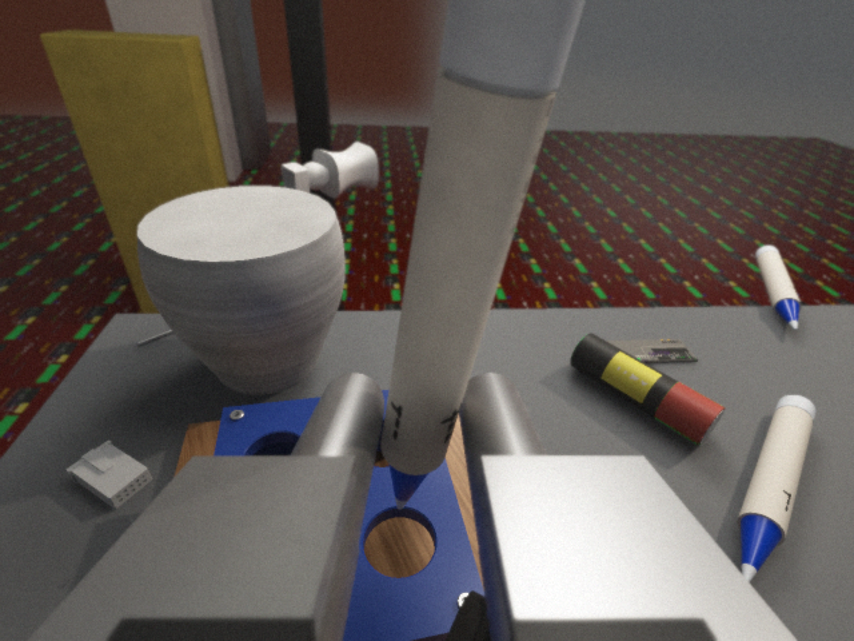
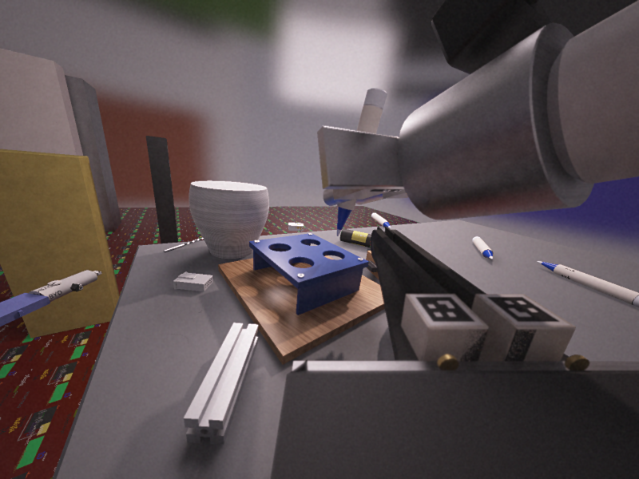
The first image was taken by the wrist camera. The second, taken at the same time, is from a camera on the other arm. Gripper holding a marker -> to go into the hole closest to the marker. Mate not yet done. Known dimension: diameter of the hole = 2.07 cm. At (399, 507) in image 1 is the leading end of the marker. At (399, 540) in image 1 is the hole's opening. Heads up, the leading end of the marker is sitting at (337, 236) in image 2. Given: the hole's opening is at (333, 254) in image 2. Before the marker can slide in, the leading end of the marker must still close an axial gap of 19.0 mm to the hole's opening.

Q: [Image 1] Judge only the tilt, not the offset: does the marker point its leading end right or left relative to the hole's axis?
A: Left

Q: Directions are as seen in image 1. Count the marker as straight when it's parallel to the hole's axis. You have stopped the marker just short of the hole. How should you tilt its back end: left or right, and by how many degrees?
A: Left, 6°

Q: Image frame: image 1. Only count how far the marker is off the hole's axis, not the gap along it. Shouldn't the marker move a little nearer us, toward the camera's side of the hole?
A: No

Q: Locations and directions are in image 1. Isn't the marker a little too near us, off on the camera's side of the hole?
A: Yes

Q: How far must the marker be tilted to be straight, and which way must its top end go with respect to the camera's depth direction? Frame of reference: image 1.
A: 4 degrees, top end away from the camera

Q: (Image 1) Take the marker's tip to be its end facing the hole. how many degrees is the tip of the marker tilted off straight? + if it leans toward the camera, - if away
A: -4°
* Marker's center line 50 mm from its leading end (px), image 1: (430, 372)
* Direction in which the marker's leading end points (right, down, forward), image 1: [-0.15, 0.77, 0.62]
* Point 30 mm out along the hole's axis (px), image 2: (338, 223)
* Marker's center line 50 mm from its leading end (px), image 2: (353, 179)
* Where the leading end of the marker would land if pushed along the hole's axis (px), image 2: (334, 255)
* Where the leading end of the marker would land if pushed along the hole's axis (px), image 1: (399, 546)

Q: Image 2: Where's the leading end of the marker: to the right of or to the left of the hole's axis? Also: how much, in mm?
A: Right, 1 mm

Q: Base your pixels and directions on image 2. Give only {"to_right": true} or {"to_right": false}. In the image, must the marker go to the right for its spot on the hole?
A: {"to_right": false}

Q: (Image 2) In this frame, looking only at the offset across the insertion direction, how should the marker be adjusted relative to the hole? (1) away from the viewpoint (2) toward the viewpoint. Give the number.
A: 1
